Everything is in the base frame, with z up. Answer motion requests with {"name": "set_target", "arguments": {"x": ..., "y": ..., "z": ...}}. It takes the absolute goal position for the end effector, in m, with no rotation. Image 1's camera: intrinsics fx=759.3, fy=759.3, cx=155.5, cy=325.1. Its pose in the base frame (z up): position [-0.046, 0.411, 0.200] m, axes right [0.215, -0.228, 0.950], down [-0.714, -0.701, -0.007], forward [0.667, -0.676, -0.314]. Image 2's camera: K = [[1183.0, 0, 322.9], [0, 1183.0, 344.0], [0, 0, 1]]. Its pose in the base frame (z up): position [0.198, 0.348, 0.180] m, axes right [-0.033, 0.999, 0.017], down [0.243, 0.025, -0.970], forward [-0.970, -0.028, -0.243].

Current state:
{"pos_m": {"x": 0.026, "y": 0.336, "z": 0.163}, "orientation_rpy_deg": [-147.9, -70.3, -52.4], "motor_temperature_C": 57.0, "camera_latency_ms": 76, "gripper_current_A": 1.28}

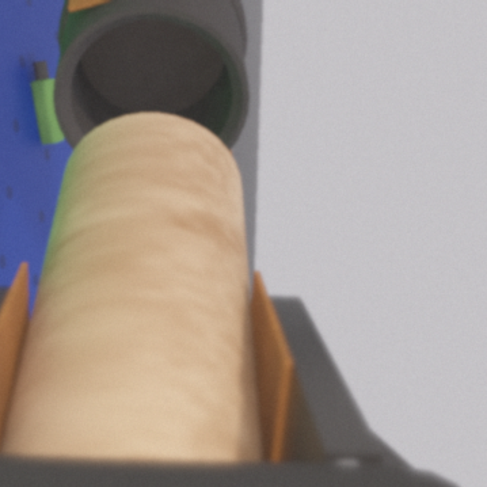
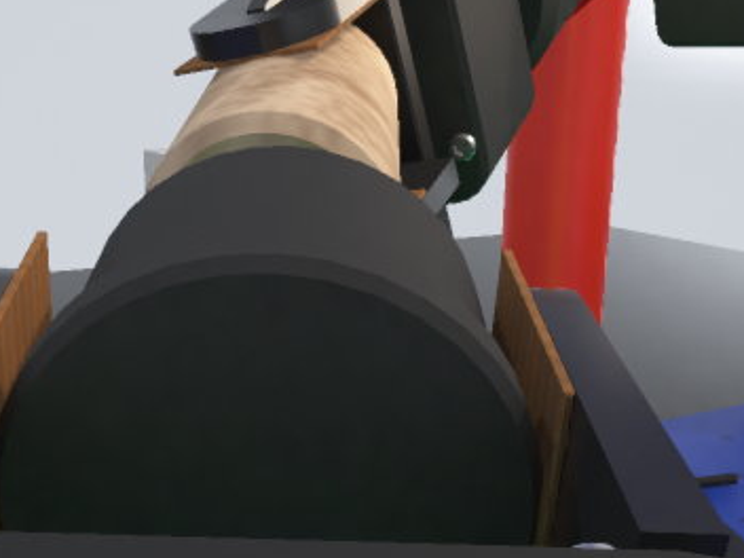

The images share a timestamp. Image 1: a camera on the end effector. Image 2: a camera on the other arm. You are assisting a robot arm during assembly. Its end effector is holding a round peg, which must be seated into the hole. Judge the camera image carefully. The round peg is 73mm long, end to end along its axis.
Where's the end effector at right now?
{"x": 0.026, "y": 0.336, "z": 0.163}

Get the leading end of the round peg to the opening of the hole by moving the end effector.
{"name": "set_target", "arguments": {"x": 0.050, "y": 0.339, "z": 0.158}}

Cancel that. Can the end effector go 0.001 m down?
{"name": "set_target", "arguments": {"x": 0.026, "y": 0.336, "z": 0.162}}
